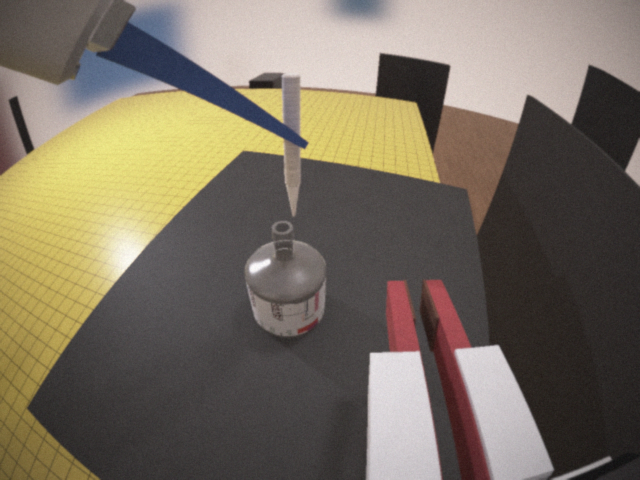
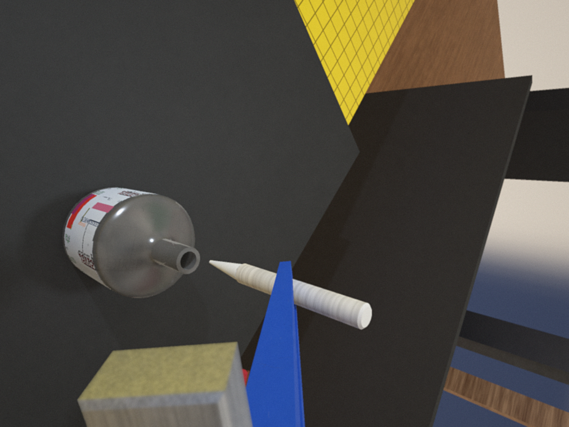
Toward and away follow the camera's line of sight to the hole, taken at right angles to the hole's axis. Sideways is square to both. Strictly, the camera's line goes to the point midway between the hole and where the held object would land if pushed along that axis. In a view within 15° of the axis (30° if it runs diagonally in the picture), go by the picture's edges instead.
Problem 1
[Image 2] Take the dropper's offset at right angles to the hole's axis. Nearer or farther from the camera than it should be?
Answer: farther
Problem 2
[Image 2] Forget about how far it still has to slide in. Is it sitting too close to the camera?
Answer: No
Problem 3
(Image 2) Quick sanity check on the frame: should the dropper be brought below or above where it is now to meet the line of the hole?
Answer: Below
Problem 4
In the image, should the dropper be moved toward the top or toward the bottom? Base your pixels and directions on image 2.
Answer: Bottom
